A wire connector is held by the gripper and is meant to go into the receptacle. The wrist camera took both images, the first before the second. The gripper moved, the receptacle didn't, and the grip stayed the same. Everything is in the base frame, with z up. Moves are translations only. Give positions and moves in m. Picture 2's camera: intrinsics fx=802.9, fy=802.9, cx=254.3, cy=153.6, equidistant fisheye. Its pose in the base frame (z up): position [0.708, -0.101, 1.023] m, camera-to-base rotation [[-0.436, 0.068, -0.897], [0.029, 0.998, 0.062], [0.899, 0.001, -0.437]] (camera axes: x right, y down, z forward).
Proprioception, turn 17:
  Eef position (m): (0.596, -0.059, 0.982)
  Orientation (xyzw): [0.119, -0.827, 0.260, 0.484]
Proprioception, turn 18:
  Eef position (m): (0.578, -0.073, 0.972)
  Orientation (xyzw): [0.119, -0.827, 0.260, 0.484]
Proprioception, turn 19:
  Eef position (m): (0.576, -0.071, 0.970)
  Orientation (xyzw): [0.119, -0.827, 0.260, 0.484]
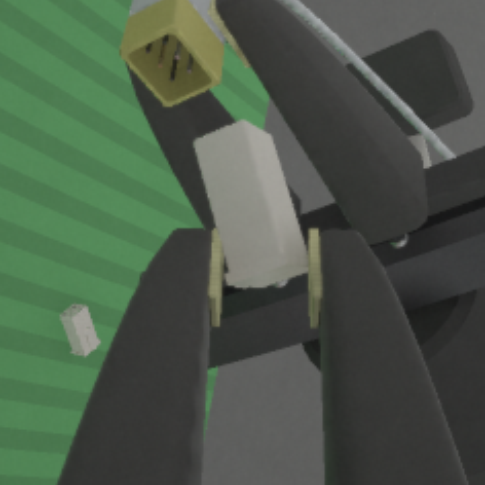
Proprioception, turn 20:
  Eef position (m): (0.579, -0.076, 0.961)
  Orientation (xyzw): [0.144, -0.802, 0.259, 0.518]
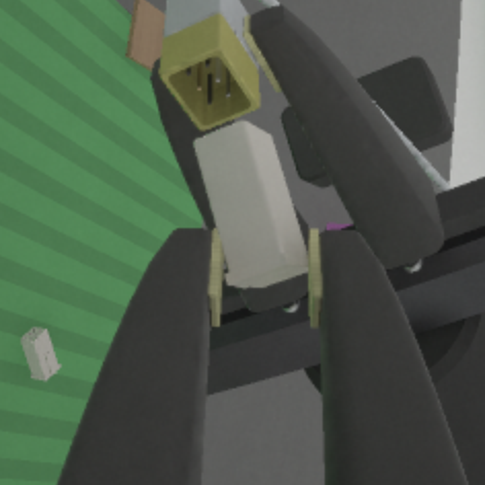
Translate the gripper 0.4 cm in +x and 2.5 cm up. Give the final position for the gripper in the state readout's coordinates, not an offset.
(0.583, -0.076, 0.986)
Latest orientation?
[0.144, -0.802, 0.259, 0.518]
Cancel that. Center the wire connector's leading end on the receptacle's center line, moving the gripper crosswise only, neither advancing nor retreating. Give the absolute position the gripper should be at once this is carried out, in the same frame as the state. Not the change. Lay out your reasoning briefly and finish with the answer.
Now at (0.579, -0.076, 0.961)
Move by (0.003, -0.002, -0.003)
x: 0.579 + 0.003 = 0.582
y: -0.076 - 0.002 = -0.078
z: 0.961 - 0.003 = 0.958
So: (0.582, -0.078, 0.958)
